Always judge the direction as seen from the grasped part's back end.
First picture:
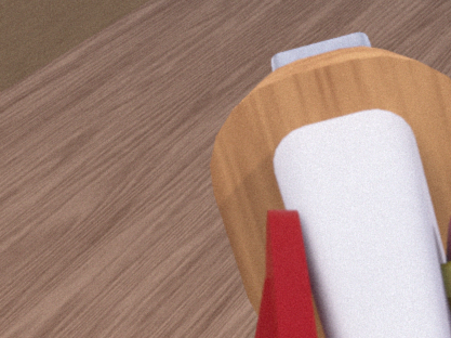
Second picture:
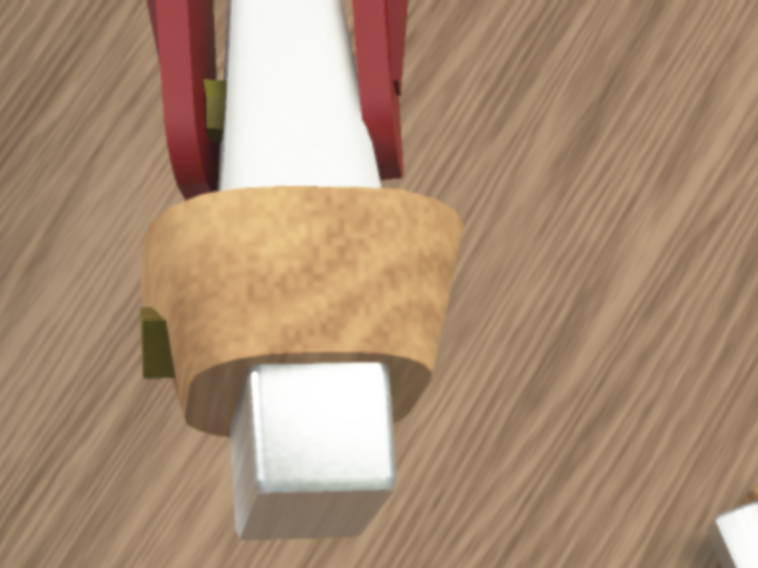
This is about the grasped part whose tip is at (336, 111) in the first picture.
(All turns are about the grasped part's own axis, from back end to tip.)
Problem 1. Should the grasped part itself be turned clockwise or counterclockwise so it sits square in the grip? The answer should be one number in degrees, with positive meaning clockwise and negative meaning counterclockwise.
16.1
